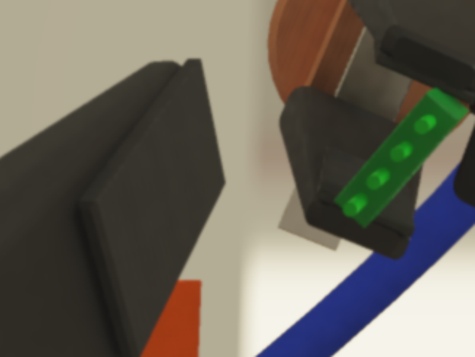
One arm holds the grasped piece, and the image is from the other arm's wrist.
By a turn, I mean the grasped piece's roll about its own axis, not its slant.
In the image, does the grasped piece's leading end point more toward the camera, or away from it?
Toward
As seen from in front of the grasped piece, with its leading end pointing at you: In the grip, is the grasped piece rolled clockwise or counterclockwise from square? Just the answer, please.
Clockwise
